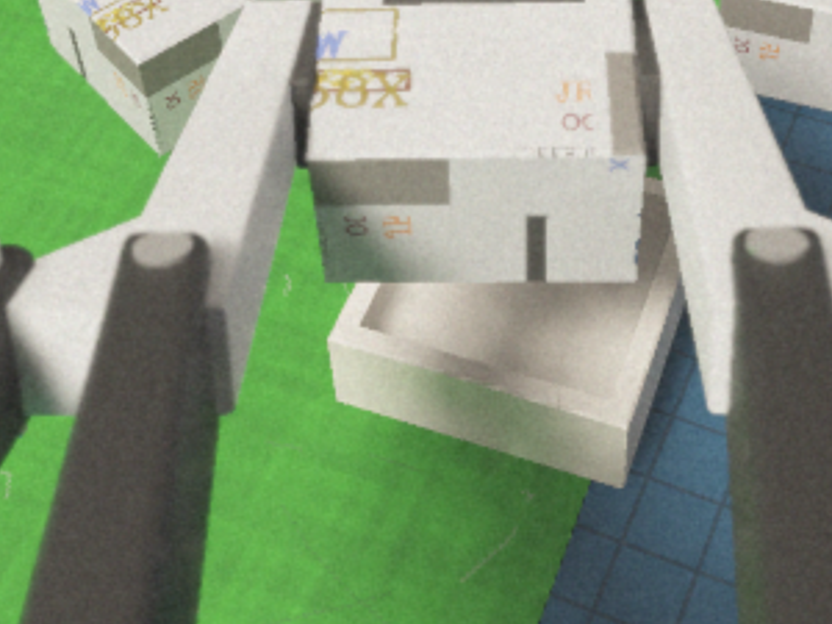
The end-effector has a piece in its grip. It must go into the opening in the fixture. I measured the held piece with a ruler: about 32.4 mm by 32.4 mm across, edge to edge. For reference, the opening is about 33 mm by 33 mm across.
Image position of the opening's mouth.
[524, 261]

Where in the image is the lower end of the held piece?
[480, 168]

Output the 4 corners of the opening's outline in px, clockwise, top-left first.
[450, 141], [681, 201], [610, 400], [358, 326]

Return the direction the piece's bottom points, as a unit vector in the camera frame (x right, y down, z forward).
[0.04, 0.70, 0.71]

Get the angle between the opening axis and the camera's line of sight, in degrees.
38 deg

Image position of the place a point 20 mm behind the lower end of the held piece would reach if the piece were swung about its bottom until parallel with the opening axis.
[476, 39]

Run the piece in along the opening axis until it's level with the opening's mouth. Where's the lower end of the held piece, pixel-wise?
[485, 329]

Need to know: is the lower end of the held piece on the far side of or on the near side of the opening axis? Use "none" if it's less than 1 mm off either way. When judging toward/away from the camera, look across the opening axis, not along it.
Near side

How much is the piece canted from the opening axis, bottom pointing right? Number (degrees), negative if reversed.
0

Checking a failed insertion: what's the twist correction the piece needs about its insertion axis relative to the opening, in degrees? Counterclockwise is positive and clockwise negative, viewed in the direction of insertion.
-20°

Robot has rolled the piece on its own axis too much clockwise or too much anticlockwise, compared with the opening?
anticlockwise
